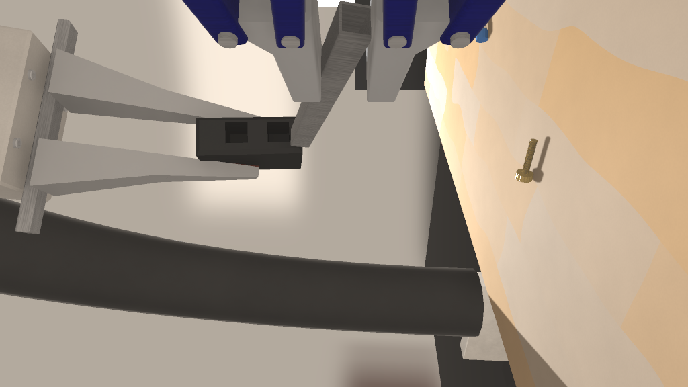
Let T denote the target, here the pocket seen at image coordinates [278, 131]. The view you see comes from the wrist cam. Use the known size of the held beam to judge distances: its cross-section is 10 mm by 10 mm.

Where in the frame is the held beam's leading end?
(300, 137)
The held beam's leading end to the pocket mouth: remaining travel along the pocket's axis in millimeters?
2.9 mm
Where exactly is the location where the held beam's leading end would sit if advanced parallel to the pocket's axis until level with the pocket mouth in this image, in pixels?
(300, 139)
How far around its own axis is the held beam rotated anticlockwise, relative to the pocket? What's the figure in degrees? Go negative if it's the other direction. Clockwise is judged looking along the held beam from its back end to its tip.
-4
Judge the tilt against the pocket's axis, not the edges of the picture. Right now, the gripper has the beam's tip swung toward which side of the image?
Left
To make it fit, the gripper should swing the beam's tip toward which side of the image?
Right
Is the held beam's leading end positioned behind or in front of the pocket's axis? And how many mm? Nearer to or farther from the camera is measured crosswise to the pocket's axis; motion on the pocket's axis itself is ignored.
3.9 mm in front
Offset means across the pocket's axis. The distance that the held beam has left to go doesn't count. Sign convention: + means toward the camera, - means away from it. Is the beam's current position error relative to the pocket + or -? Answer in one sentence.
The error is +.
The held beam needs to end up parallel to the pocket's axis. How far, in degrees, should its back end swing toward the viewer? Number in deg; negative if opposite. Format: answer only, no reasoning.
1
